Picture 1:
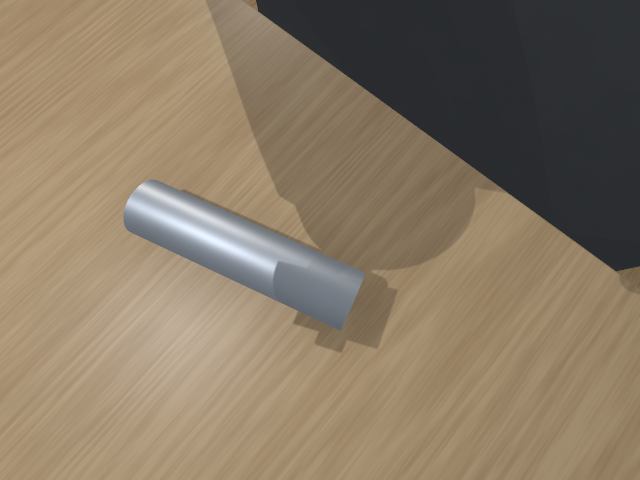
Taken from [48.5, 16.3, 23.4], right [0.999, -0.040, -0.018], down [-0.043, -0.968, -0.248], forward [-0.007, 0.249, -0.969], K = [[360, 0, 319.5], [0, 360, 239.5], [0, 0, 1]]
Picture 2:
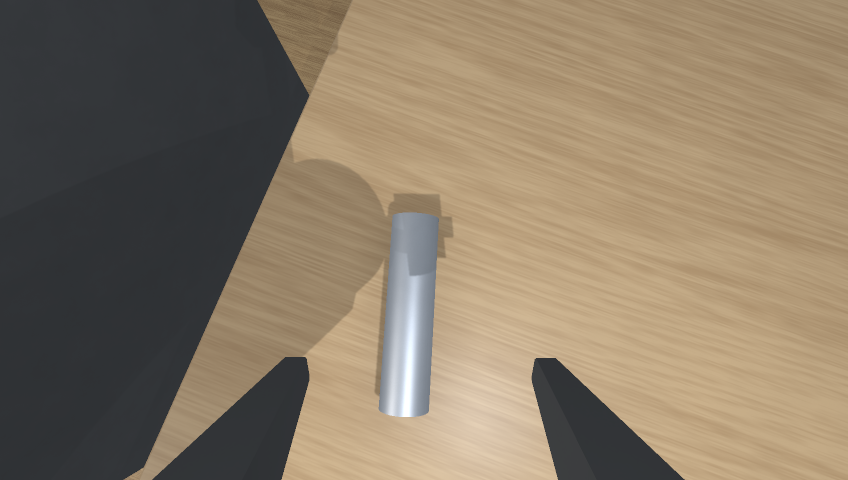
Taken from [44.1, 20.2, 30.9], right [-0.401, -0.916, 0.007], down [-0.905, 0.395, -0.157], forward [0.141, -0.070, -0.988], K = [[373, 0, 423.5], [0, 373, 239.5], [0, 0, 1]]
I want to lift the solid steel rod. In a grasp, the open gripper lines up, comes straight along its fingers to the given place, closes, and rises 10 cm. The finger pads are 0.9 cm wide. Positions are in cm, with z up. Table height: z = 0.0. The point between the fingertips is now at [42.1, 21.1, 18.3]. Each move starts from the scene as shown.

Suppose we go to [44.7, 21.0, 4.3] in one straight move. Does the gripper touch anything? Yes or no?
No

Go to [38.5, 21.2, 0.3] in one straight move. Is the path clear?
No

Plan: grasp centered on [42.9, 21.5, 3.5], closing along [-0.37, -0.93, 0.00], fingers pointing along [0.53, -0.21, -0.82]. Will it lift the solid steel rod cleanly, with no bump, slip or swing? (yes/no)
no
